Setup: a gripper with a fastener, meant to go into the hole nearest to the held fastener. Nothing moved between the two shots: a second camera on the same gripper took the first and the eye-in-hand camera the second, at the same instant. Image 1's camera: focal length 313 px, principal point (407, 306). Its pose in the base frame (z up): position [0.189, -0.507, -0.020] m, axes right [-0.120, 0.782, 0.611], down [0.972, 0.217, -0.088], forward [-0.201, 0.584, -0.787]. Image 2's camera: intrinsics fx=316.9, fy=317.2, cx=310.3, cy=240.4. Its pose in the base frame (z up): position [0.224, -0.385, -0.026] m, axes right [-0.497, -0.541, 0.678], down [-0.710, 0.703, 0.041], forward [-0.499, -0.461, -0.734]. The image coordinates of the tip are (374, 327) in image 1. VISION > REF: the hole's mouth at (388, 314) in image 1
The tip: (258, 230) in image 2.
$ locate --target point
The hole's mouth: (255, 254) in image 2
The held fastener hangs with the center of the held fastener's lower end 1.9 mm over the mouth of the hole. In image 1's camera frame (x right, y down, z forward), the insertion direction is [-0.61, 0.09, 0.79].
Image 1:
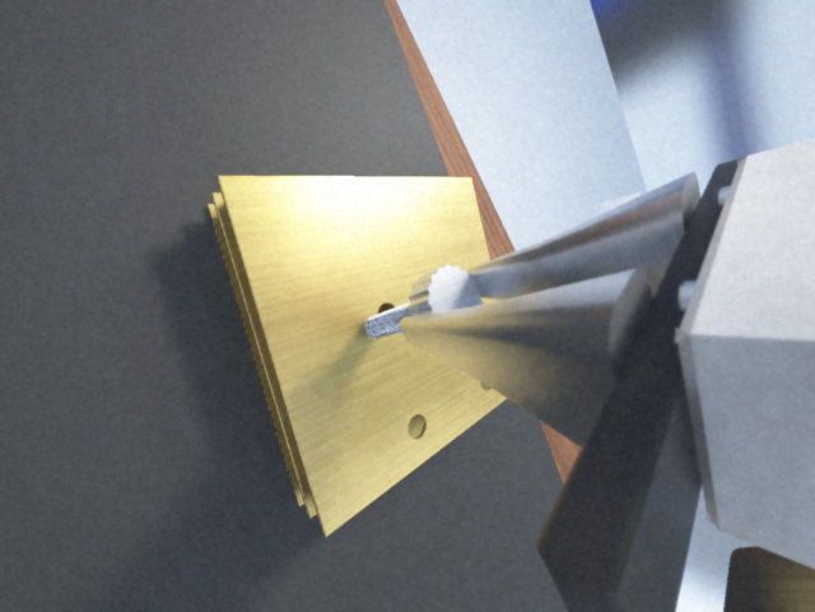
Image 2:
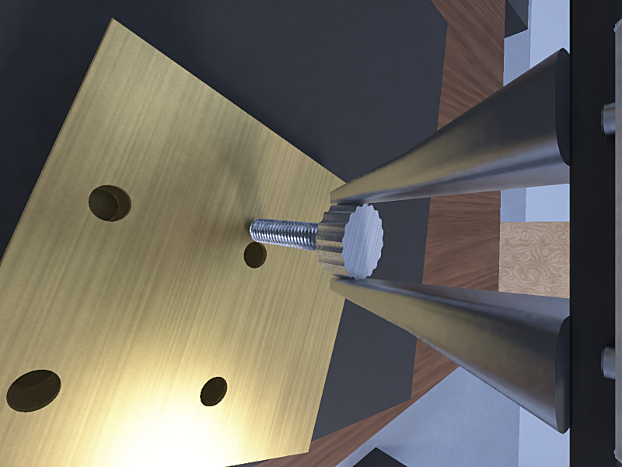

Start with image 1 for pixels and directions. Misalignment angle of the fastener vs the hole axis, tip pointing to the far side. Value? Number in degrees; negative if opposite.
0
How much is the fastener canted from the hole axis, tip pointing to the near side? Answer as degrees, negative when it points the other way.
0
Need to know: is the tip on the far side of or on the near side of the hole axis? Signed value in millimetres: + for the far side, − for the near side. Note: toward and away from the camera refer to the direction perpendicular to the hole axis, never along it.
-9.0
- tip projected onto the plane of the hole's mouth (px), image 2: (256, 230)
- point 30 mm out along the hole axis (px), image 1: (432, 309)
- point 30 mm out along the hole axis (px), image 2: (302, 261)
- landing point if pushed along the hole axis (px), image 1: (372, 327)
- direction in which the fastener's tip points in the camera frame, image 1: [-0.59, 0.21, 0.78]
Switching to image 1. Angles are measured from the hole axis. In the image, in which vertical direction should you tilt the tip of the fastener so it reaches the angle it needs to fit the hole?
Up
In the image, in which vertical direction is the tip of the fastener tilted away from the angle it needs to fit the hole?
Down
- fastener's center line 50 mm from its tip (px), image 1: (456, 302)
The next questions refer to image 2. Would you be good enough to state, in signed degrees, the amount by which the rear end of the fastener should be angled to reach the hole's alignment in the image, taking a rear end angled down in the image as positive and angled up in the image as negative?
-3°
